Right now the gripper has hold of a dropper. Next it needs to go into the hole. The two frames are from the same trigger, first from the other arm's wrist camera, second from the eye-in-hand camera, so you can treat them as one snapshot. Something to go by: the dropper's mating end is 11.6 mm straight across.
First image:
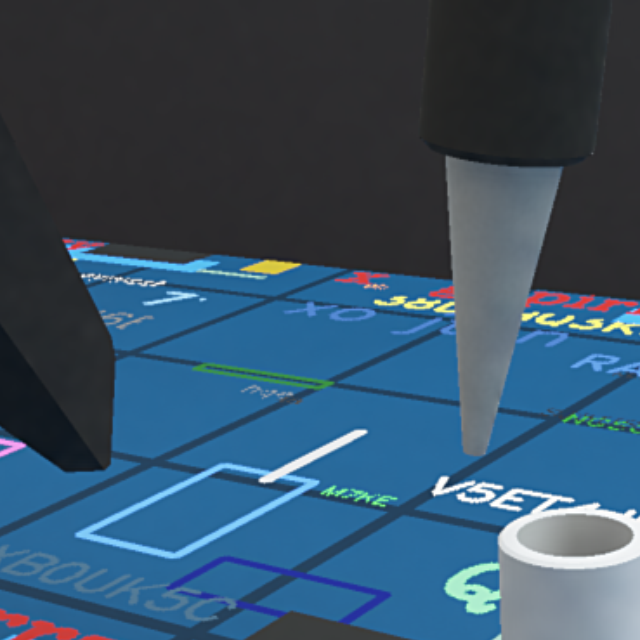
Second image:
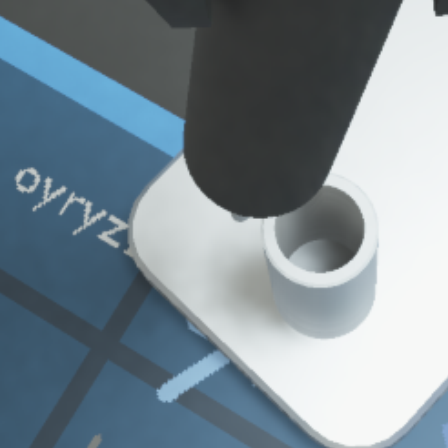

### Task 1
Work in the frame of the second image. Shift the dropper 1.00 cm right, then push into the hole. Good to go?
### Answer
Not yet. Tilt the dropper's rear end 7 degrees left, pivoting on its lower end. Then make that move, and guide it straight in.
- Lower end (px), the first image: [474, 451]
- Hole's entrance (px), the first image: [575, 534]
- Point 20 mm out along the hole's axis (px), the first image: [571, 346]
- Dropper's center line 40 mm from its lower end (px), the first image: [515, 52]
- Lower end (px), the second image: [240, 213]
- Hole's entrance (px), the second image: [319, 228]
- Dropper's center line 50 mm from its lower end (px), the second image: [272, 91]
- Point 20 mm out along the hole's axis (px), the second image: [316, 187]
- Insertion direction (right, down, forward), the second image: [0.08, 0.40, 0.91]
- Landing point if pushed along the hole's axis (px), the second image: [244, 231]
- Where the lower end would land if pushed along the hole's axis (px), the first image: [477, 538]
